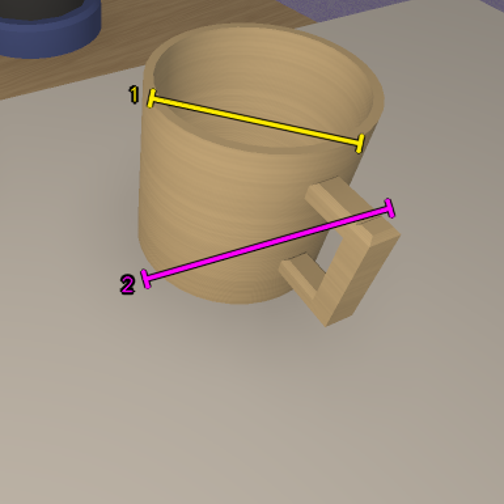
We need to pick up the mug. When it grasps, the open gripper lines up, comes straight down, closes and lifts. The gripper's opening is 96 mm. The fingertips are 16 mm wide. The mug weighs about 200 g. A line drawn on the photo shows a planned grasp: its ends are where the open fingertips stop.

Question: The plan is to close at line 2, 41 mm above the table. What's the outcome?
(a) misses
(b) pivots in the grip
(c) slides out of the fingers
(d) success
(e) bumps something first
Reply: d
